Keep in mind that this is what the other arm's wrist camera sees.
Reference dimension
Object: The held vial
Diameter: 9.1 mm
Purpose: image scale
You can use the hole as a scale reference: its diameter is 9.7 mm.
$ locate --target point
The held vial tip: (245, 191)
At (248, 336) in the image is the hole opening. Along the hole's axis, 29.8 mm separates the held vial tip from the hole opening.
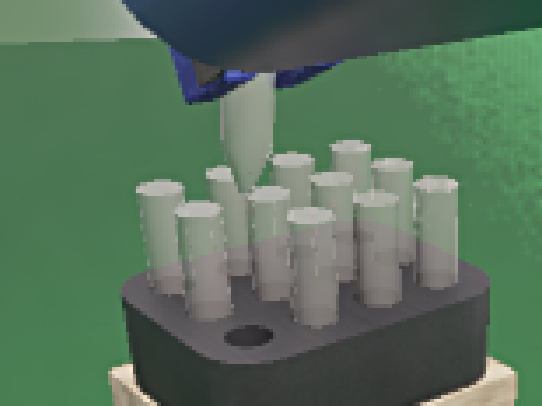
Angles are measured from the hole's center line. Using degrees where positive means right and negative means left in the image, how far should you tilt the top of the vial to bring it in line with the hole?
-7°

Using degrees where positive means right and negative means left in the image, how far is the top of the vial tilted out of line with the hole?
7°

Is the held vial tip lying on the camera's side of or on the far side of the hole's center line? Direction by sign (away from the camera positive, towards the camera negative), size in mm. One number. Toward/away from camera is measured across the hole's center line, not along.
-3

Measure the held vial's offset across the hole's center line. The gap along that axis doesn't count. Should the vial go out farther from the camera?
Yes

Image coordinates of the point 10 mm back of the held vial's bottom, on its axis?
(246, 134)

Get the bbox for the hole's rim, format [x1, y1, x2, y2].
[223, 326, 273, 347]

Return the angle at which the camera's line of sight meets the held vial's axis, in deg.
75°

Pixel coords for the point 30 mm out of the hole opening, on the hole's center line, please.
(234, 185)

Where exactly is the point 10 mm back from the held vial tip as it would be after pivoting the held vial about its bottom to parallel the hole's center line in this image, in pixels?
(239, 135)

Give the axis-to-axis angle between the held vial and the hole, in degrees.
8°
